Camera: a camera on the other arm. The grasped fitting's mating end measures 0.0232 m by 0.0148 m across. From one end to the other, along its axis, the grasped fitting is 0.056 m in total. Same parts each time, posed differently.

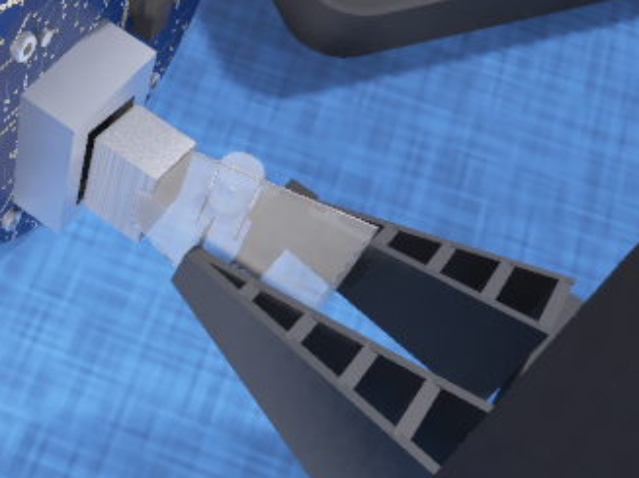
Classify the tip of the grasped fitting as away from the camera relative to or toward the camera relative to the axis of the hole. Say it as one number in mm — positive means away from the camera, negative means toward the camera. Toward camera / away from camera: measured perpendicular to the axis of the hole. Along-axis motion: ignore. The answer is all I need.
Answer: 0
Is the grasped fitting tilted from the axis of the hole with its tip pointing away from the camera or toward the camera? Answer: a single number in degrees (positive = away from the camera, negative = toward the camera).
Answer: 0
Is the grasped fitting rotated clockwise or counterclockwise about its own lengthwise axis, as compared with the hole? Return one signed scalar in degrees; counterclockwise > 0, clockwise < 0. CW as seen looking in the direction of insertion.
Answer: 0

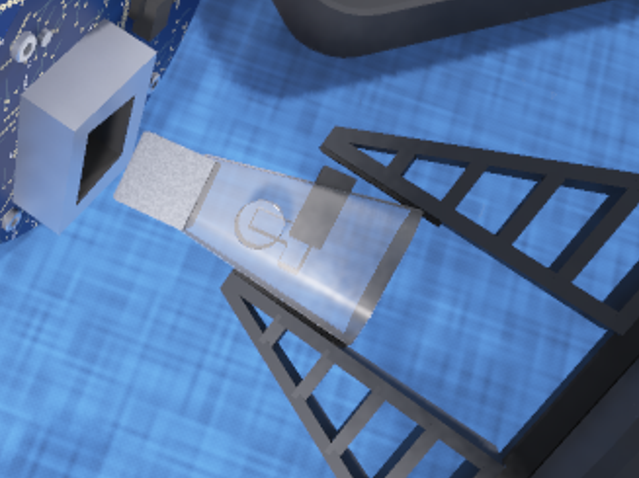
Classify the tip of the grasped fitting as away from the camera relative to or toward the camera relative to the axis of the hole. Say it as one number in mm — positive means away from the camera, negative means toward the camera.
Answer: -2
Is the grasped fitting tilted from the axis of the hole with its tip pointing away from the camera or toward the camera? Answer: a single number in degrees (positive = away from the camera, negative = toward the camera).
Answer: -7
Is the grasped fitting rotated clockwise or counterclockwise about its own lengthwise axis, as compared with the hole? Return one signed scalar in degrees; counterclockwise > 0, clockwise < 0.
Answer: +40

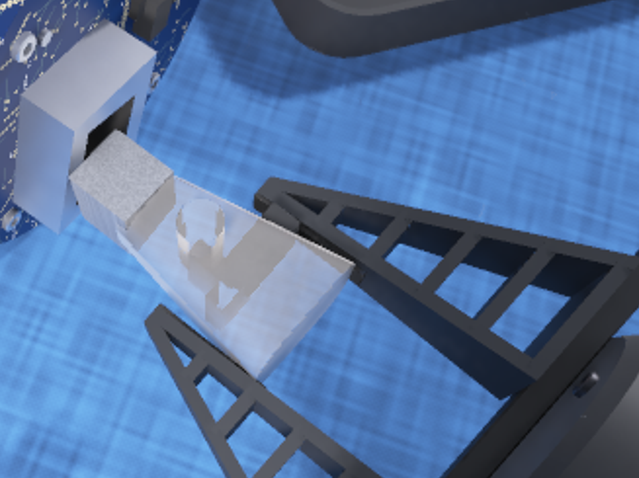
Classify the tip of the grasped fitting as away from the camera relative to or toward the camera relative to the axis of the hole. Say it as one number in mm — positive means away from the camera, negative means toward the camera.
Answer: 0
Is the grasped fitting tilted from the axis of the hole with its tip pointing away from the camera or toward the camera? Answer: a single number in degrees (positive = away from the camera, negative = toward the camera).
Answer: +2
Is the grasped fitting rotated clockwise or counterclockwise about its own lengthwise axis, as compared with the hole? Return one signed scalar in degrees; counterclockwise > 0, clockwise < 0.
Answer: +20

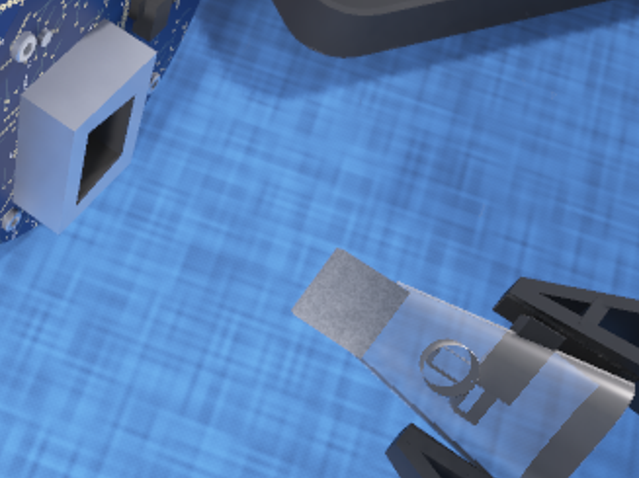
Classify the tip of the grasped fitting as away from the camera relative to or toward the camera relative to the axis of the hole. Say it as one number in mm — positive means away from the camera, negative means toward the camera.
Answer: -5
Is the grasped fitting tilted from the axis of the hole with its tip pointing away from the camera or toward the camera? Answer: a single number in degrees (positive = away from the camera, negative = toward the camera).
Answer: -1
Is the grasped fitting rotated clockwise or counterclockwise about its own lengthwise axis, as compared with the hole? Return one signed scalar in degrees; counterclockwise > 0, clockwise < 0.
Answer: +38

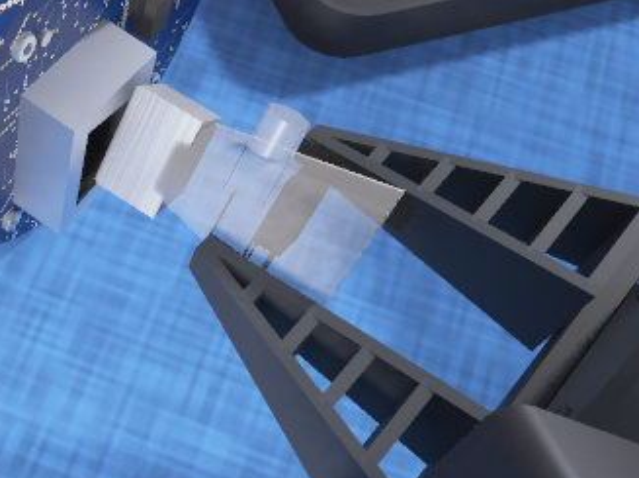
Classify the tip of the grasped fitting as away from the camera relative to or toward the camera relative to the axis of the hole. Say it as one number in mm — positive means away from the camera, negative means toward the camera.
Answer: +1
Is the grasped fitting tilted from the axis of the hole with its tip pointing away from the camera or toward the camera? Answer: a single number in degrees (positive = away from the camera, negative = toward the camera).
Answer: -2
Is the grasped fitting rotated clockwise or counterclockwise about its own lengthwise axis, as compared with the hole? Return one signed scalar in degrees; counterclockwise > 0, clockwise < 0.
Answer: -30

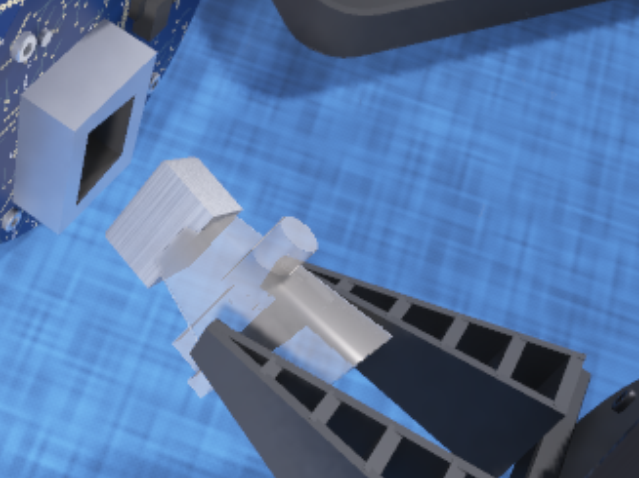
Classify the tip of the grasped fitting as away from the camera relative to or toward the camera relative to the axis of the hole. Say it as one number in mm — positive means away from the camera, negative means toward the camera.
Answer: +1
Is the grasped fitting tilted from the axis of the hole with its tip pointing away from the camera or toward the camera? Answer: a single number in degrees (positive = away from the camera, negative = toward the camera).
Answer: +2
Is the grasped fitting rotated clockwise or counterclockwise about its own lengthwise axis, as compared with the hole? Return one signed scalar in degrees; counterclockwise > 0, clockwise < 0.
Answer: -26

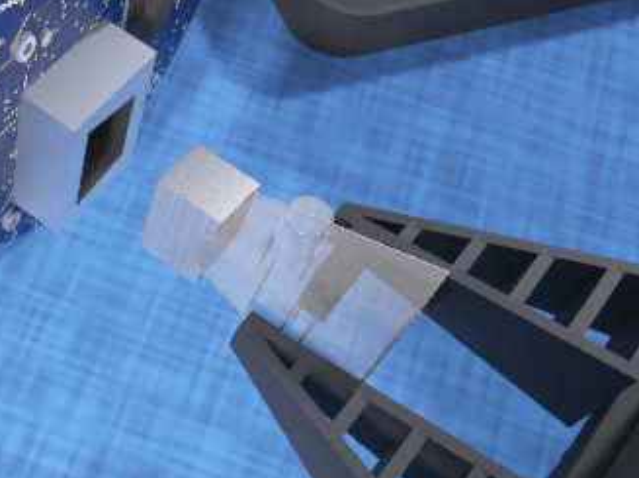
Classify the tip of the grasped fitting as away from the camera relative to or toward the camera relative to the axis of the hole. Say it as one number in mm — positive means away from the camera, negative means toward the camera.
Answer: 0
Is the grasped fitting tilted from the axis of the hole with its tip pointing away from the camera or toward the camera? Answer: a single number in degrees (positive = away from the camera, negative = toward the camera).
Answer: 0
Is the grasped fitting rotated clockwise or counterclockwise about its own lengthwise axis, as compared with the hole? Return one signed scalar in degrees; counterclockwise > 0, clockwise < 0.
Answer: 0

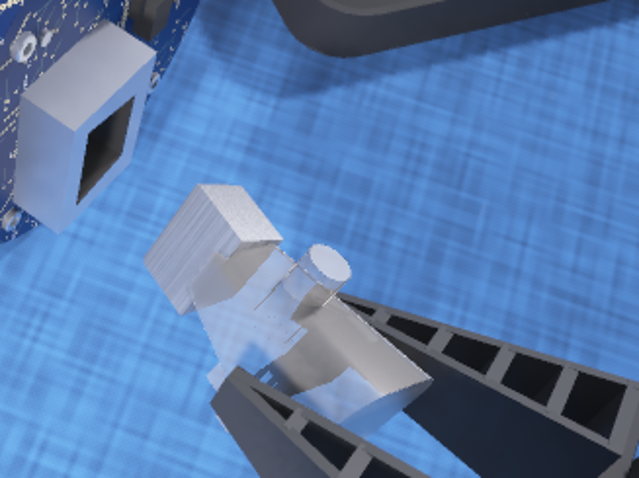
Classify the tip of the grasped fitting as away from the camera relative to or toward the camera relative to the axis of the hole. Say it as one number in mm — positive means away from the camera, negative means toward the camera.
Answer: -1
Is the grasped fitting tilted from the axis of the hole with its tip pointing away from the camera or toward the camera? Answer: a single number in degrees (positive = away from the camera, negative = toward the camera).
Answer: +13
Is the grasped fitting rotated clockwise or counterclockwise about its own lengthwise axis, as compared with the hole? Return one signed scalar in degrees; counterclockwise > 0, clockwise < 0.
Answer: -24
